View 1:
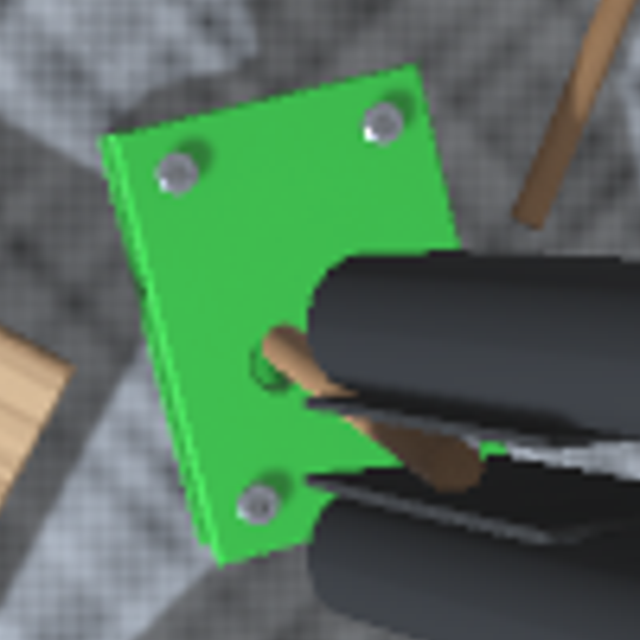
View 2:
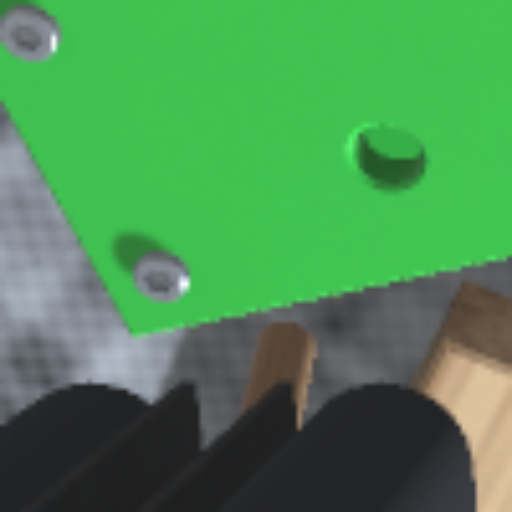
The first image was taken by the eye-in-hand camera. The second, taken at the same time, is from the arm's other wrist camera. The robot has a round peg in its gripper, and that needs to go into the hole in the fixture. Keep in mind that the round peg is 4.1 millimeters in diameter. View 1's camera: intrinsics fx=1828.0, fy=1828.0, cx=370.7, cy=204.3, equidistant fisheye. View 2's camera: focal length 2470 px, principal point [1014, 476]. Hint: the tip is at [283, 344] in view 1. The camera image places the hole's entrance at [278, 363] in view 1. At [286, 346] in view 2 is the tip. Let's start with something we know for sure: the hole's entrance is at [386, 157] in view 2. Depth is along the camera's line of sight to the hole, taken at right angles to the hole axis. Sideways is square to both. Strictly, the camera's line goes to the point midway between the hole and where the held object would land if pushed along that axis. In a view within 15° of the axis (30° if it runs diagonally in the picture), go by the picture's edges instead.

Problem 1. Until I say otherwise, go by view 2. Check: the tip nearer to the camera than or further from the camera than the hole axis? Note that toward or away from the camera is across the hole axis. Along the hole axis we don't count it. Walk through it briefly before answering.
View 2: tip at [286, 346], hole at [386, 157]
View 1: tip at [283, 344], hole at [278, 363]
Let g be the gap along the axis, d the offset away from view 2's camera, and s the offset to the right in view 2
s ≈ -1.6 mm
In view 2 it looks 15.5 mm out along the axis: 0.54 g + 0.84 d + 0.01 s = 15.5
In view 1 it looks -0.3 mm out along the axis: 0.22 g - 0.97 d - 0.04 s = -0.3
Solving: g = 20.8 mm, d = 5.1 mm
Final answer: further
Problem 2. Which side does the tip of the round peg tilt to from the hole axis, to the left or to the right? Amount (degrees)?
left, 5°
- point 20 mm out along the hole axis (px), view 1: [321, 382]
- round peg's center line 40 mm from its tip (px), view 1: [454, 467]
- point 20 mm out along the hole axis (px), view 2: [330, 297]
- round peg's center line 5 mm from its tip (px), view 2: [278, 379]
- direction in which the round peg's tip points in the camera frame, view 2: [-0.15, -0.51, 0.85]
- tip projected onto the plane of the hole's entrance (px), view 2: [347, 198]
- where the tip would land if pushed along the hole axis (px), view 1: [243, 328]
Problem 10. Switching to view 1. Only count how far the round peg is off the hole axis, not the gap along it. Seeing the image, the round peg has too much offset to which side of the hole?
The left
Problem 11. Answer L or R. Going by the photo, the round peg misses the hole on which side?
L
